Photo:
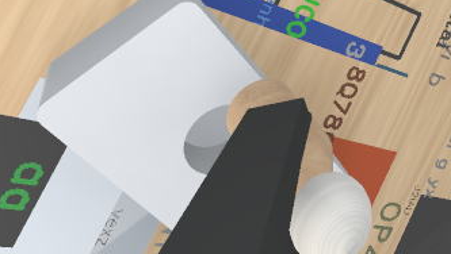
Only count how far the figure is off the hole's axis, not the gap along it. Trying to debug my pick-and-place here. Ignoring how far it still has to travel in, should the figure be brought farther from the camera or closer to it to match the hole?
Farther

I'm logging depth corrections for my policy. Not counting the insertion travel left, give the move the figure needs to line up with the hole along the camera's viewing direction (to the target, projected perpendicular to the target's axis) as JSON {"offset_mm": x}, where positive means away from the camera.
{"offset_mm": 7.4}

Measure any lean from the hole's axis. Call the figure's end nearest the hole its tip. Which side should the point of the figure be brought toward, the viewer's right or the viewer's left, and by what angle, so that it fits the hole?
The viewer's right, 2°

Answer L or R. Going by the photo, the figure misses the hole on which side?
R

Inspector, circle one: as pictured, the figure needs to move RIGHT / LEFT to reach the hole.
Left

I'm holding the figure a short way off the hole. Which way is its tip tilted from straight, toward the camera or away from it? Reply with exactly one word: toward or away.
toward
